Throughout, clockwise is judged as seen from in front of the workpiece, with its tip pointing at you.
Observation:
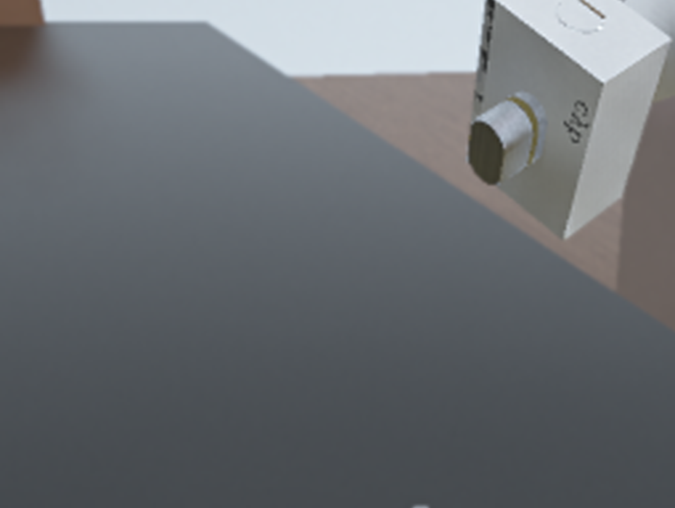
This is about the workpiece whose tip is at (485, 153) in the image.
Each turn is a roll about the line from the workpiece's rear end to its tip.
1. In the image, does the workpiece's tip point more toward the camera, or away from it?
toward
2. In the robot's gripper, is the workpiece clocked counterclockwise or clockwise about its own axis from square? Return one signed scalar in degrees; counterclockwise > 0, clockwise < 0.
-30
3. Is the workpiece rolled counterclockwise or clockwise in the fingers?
clockwise
